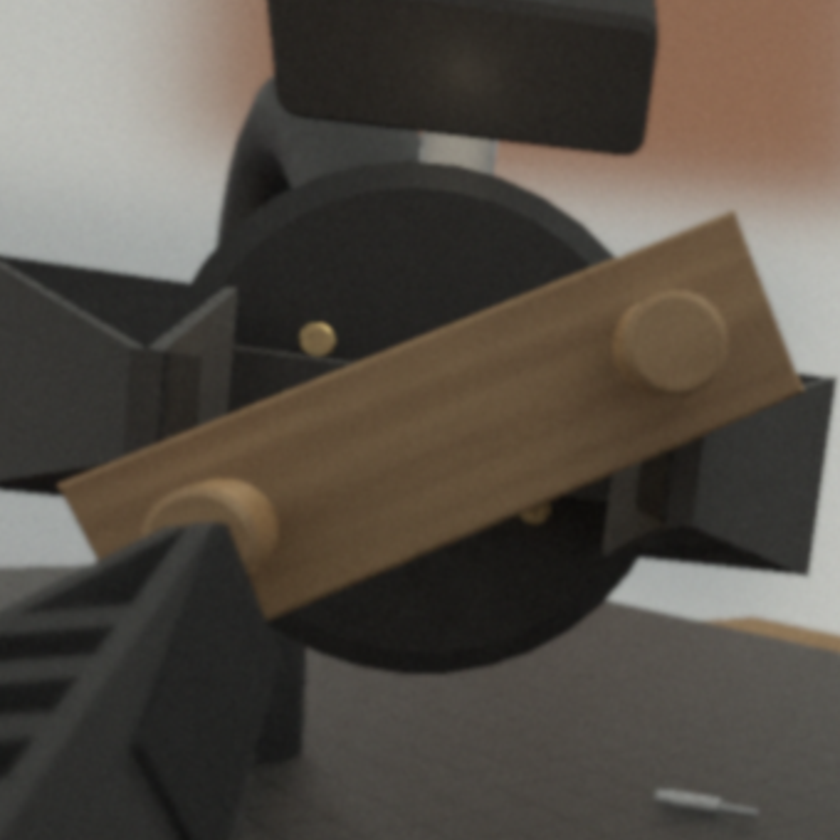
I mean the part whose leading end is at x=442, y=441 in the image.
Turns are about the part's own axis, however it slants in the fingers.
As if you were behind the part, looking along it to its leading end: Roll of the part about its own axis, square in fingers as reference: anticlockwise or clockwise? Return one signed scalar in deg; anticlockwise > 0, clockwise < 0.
-30.1
